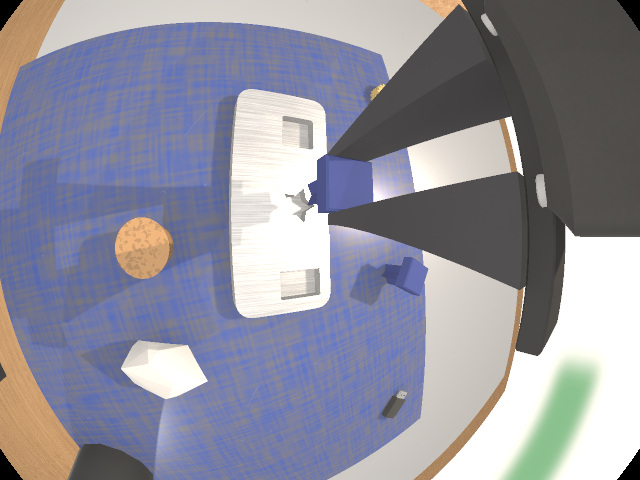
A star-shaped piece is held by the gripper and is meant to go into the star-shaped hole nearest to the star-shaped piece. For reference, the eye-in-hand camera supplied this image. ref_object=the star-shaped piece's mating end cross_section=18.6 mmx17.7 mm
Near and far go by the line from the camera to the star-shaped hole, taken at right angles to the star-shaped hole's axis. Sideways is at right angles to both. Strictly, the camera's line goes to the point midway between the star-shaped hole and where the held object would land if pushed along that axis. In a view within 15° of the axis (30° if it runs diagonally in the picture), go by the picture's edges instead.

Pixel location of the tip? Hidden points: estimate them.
(319, 195)

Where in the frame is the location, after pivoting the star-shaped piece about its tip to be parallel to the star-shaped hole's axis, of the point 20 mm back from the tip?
(338, 189)

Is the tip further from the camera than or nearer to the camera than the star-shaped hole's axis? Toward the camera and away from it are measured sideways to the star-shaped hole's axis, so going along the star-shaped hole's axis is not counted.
further

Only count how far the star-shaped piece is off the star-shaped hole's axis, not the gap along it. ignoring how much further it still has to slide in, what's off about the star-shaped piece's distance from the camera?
it's too far

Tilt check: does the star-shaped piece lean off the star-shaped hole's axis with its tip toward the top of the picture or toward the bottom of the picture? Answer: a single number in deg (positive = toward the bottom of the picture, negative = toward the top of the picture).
1

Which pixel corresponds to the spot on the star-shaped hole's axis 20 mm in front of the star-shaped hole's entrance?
(312, 201)

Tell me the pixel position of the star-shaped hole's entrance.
(298, 205)

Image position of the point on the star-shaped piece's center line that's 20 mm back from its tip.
(336, 189)

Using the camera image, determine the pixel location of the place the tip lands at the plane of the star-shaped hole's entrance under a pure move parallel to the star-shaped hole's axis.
(301, 201)

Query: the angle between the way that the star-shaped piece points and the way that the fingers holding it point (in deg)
1 degree

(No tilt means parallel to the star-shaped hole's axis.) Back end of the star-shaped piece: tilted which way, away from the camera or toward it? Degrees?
Toward the camera, 3°

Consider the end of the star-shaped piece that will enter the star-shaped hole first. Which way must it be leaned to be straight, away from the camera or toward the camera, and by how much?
Toward the camera, 3°

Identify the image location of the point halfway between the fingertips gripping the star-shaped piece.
(337, 190)

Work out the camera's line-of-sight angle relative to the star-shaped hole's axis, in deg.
25 degrees

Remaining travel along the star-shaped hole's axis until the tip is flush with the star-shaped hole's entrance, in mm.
25 mm
